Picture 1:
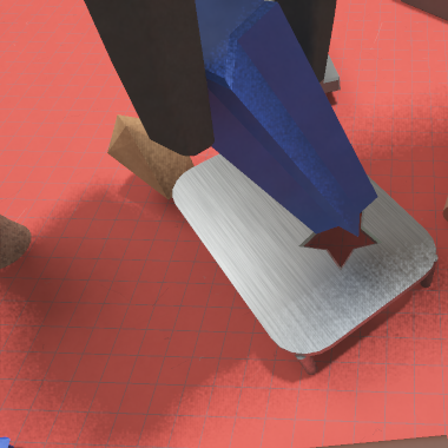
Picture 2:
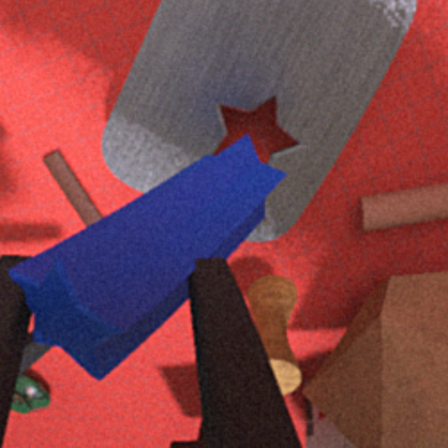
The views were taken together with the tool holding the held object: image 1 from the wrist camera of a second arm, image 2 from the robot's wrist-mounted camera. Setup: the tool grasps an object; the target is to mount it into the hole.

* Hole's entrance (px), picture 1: (340, 233)
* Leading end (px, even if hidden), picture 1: (342, 207)
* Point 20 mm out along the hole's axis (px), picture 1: (335, 200)
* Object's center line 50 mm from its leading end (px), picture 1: (275, 123)
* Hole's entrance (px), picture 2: (253, 138)
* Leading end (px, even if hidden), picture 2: (244, 176)
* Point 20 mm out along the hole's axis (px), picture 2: (251, 163)
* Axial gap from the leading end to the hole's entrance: 21 mm
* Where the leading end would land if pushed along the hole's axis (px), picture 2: (247, 149)
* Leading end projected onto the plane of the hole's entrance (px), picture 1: (346, 240)
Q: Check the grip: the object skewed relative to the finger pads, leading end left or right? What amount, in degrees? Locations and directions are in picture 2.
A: Right, 35°
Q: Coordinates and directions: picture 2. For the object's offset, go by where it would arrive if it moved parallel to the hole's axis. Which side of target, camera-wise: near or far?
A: Far.
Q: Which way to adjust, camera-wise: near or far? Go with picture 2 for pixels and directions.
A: Near.
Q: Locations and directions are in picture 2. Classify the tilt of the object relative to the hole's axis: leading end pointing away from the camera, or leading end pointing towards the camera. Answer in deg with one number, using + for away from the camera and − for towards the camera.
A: 3
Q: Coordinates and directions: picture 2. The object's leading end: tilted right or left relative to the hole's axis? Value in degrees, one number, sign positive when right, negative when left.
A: 21
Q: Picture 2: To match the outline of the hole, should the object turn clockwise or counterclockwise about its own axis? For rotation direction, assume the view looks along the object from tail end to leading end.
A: Clockwise
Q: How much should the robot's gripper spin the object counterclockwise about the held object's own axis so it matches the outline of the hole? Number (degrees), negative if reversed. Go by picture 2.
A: -23
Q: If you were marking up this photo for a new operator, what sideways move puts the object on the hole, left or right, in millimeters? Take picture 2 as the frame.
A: Right, 2 mm
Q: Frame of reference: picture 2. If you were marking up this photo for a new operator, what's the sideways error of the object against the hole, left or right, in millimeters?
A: Left, 2 mm
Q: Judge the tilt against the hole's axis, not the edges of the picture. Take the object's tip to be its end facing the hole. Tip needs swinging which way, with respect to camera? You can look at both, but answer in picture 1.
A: Toward the camera.
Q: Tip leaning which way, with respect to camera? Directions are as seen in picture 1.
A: Away from the camera.
